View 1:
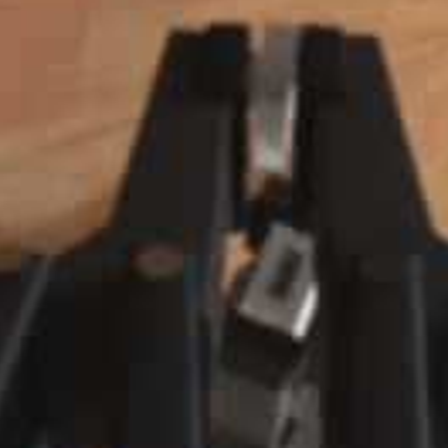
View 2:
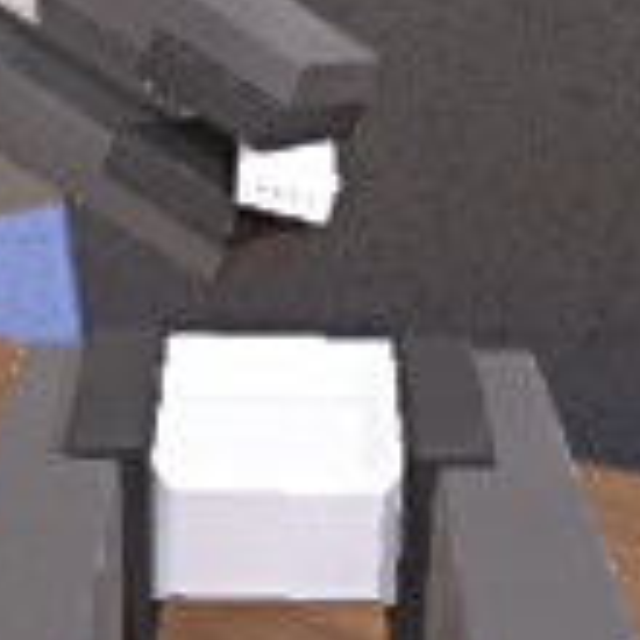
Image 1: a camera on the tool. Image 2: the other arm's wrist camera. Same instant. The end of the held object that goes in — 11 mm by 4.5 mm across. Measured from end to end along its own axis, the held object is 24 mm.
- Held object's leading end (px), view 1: (273, 136)
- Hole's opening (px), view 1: (285, 274)
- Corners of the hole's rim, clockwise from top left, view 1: (284, 245), (305, 253), (286, 303), (264, 294)
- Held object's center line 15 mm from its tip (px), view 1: (275, 92)
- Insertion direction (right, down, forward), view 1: [0.00, 0.53, 0.85]
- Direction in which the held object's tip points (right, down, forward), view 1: [0.00, 0.53, 0.85]
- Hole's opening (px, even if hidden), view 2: (278, 402)
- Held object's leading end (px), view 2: (285, 196)
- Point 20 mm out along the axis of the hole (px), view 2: (279, 310)
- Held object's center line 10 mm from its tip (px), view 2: (285, 167)
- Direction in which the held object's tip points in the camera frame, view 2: [-0.02, 0.44, -0.90]
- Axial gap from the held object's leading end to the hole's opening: 62.0 mm
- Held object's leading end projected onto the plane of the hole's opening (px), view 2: (282, 440)
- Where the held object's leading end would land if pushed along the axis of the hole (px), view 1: (268, 265)

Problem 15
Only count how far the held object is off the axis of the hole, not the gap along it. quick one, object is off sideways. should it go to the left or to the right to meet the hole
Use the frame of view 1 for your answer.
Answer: to the right

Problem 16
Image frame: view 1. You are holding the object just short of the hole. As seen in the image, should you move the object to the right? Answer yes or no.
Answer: Yes

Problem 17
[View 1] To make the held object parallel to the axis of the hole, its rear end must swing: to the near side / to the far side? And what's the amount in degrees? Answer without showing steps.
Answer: 0°

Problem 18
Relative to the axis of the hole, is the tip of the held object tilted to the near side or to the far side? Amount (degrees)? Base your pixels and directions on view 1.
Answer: 0°

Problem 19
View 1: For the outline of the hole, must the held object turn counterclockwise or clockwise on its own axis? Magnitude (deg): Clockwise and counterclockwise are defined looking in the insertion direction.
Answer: Clockwise, 13°

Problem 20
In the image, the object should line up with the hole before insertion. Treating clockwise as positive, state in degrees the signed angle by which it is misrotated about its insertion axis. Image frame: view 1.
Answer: -13°
